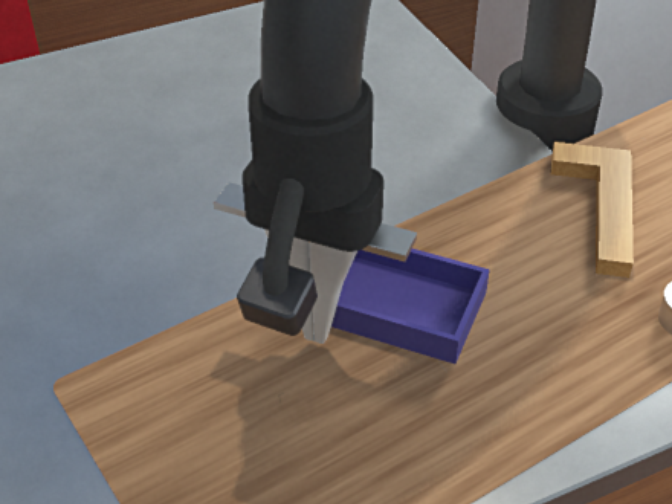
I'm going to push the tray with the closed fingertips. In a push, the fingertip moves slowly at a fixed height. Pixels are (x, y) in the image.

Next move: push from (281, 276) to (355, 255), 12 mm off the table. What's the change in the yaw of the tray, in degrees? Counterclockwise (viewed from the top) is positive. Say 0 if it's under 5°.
-22
